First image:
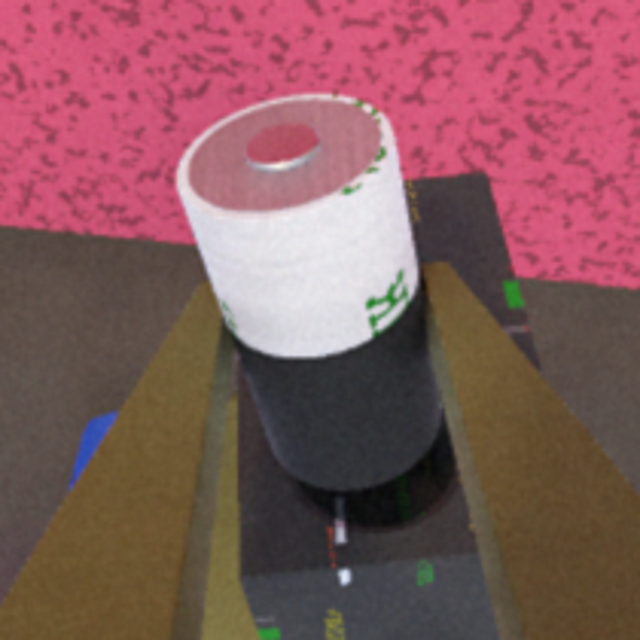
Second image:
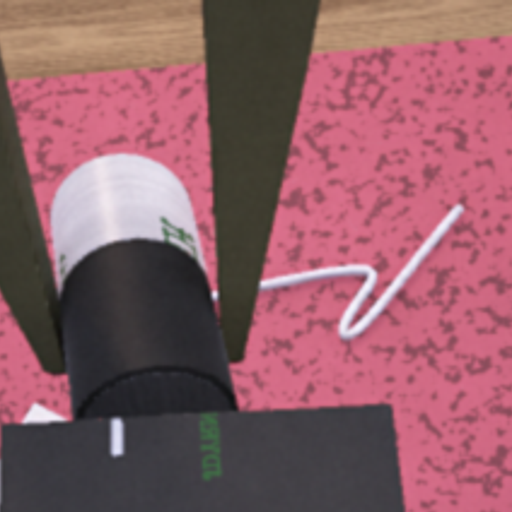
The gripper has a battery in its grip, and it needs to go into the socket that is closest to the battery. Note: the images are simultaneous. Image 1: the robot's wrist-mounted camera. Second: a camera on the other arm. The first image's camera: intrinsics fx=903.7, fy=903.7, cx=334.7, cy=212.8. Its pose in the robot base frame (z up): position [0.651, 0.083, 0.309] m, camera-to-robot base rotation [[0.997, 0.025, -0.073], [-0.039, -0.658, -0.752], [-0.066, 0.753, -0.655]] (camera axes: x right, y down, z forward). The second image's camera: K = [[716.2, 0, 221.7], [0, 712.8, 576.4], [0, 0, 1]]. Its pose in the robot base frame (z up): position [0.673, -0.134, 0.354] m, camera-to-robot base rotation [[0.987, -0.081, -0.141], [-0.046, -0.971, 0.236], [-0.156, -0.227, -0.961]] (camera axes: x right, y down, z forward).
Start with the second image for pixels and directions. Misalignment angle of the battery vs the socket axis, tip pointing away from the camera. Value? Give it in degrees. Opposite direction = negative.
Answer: -12
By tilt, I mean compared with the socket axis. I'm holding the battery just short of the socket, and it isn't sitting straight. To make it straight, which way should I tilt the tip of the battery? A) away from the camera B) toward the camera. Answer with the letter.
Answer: A
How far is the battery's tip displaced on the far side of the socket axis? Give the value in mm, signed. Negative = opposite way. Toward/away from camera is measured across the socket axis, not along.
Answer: 0.3
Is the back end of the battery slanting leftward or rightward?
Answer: It slants leftward.
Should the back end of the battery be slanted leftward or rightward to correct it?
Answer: It should be slanted rightward.
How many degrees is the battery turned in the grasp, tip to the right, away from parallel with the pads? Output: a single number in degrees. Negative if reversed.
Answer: 7
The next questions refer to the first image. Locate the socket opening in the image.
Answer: [373, 440]
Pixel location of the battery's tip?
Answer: [354, 416]
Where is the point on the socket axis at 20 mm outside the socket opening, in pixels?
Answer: [371, 388]
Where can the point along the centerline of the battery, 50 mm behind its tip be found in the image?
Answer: [298, 208]
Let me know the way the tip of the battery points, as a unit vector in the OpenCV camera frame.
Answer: [0.19, 0.78, 0.59]
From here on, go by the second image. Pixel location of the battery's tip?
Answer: [157, 426]
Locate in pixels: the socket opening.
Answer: [177, 471]
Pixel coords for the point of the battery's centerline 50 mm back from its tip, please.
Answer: [128, 253]
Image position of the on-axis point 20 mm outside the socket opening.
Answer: [173, 379]
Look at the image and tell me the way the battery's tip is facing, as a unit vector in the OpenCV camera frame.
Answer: [0.17, 0.88, -0.43]
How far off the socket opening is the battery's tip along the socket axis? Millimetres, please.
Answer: 9.9 mm
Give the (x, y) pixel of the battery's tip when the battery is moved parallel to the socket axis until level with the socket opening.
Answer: [159, 472]
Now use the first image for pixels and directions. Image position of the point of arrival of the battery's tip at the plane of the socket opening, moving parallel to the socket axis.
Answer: [356, 441]
